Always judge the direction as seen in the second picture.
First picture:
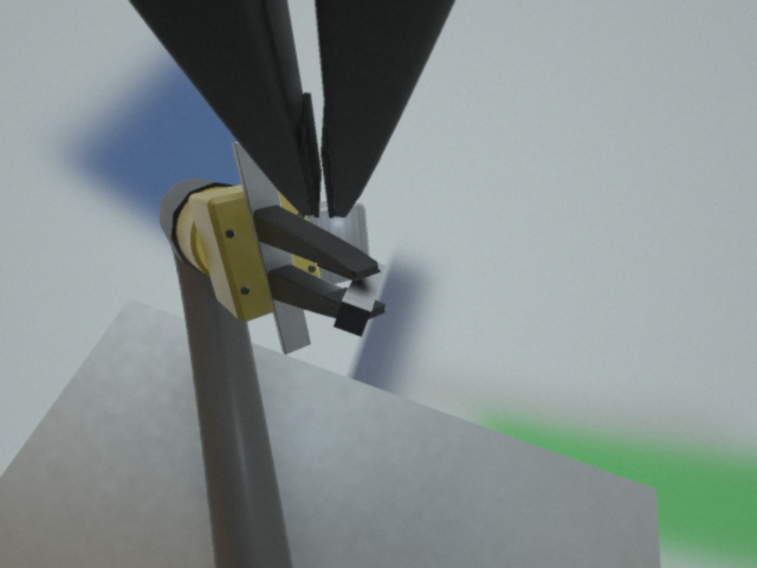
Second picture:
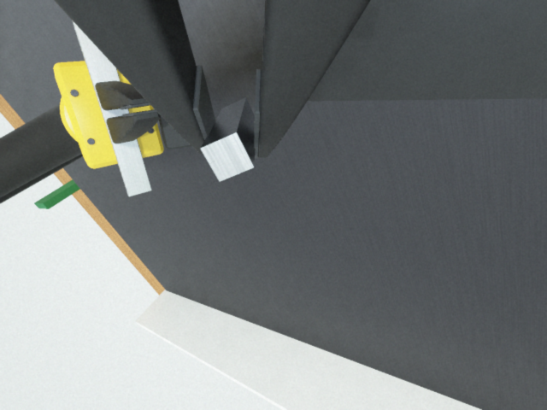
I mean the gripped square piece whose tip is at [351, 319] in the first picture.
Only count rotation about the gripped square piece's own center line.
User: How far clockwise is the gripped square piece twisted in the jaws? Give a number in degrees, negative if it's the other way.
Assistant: -27

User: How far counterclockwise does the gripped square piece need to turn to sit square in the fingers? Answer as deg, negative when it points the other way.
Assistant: -27
